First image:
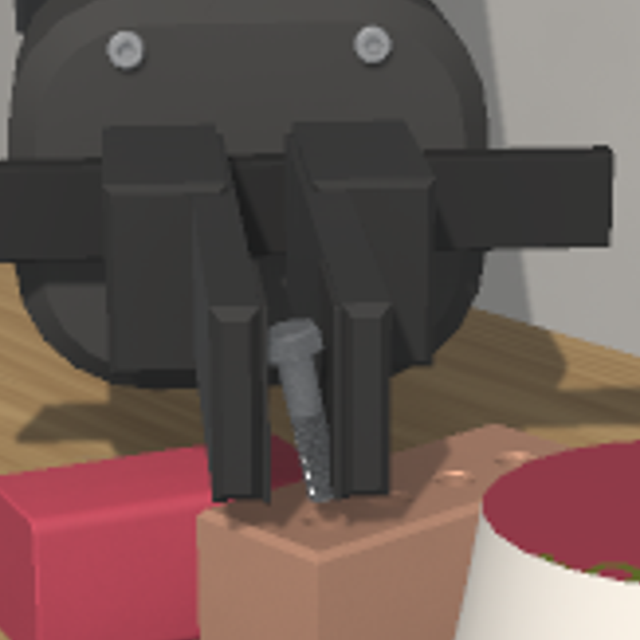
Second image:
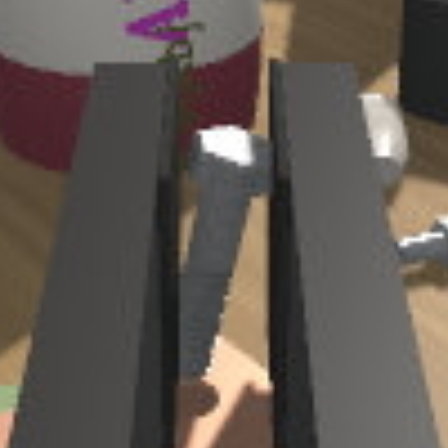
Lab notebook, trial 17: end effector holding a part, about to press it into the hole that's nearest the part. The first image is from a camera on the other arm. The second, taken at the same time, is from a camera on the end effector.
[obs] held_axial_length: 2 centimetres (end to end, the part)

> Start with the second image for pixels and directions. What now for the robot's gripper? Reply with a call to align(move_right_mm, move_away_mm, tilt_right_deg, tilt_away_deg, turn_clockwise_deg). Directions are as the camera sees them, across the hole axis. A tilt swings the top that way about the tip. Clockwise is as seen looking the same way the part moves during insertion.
align(0.0, -0.3, -12, 0, 0)
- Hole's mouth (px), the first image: (324, 519)
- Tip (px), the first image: (325, 495)
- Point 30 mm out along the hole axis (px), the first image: (323, 258)
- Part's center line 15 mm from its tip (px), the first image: (296, 370)
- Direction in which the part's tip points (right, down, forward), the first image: [0.21, 0.89, 0.40]
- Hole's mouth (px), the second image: (186, 398)
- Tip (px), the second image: (185, 365)
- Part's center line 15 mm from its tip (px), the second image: (224, 202)
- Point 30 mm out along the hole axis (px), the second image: (181, 49)
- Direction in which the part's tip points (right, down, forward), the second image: [-0.21, 0.89, 0.42]
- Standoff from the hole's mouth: 2.9 mm
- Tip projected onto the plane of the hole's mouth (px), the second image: (185, 396)
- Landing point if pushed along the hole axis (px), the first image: (325, 520)
